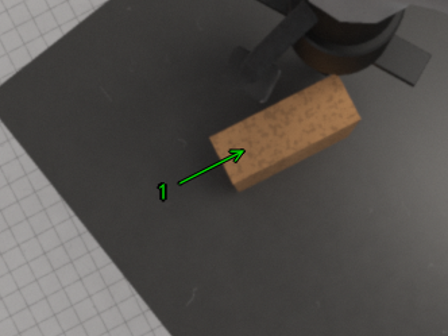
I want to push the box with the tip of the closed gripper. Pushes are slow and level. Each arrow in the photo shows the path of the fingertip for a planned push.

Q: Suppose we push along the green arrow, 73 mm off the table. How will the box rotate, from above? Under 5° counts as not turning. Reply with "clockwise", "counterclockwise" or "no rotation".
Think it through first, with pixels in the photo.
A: The push goes from [179, 183] to [242, 151].
In the photo, it goes mostly right.
The center of mass is at [284, 137]. Projected to the push's height, it's at [285, 130].
The push's line passes through the center of mass.
Pushing right, through the center of mass, slides it with almost no turn.
Answer: no rotation
